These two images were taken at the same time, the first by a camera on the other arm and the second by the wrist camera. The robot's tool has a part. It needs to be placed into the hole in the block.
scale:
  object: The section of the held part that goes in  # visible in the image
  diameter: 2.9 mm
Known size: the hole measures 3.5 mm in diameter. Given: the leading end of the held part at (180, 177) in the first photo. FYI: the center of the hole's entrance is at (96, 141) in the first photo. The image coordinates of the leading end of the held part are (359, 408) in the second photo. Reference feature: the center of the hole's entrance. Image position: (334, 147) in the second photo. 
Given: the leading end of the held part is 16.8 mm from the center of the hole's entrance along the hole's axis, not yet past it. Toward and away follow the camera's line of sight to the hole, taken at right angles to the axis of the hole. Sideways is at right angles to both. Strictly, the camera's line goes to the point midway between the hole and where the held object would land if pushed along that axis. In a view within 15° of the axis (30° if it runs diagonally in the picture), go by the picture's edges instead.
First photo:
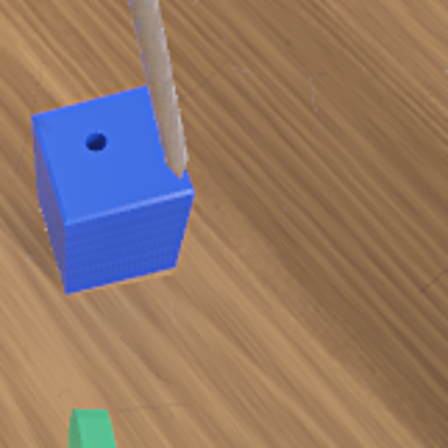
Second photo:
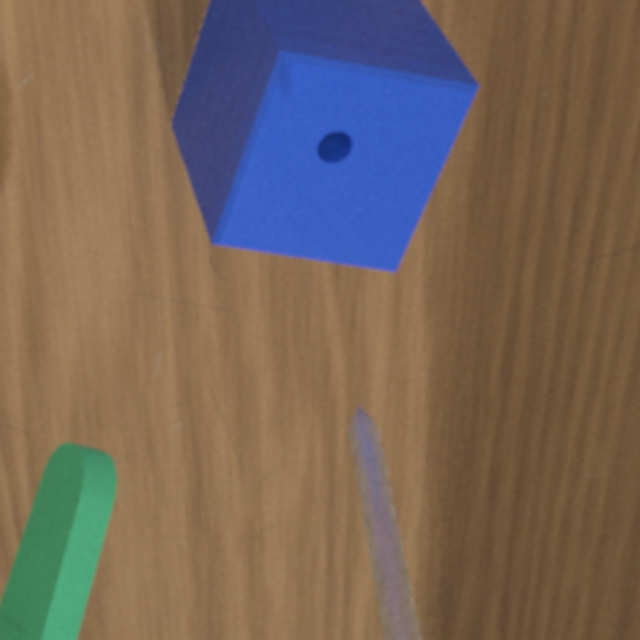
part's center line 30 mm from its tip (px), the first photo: (146, 18)
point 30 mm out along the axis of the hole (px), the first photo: (102, 9)
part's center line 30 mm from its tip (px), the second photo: (391, 579)
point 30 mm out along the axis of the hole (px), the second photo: (418, 313)
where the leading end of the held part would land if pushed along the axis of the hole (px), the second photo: (320, 315)
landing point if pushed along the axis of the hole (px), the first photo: (167, 235)
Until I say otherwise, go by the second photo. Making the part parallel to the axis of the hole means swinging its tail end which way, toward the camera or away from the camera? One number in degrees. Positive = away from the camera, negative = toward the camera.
12
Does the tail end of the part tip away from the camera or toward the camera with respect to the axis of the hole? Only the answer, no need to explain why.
toward
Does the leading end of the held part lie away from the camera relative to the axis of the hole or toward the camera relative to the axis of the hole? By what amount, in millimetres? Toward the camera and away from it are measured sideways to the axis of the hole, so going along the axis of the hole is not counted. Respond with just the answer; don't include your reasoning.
away, 18.2 mm
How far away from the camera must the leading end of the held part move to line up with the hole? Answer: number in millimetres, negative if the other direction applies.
-18.2
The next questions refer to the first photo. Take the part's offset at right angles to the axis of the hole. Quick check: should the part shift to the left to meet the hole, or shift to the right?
It should shift to the left.
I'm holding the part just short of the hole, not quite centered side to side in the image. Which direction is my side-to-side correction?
Leftward.
